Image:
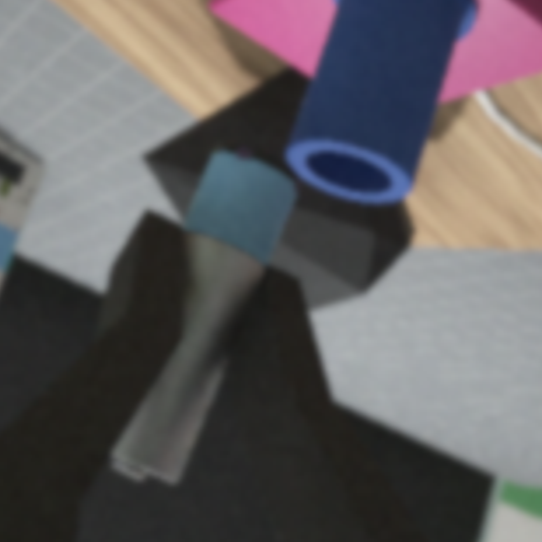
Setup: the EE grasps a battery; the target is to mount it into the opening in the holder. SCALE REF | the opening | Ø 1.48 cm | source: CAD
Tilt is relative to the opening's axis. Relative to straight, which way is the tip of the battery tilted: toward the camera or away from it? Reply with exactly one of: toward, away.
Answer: toward

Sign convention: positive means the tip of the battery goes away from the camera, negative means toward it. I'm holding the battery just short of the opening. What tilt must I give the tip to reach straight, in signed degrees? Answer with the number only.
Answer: 5.1

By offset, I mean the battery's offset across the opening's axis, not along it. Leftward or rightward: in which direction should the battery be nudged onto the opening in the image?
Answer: Rightward

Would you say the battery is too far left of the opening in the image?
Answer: Yes

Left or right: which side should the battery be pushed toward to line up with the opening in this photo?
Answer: right

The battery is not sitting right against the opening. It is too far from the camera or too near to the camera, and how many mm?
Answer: Too near to the camera, by 8 mm.

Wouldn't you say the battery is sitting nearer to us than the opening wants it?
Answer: Yes

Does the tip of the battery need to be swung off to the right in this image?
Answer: No.

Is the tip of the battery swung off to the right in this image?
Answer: Yes.
